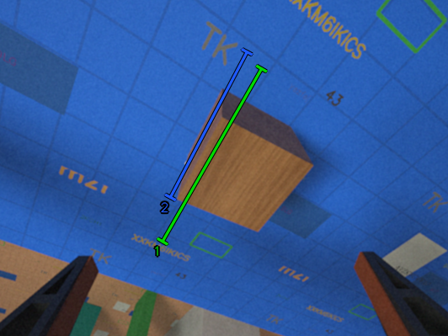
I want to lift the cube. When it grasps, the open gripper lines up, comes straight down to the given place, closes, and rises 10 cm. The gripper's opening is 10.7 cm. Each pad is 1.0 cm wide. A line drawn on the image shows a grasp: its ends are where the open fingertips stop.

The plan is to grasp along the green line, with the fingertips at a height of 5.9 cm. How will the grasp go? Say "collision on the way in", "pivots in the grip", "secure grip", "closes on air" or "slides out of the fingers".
closes on air
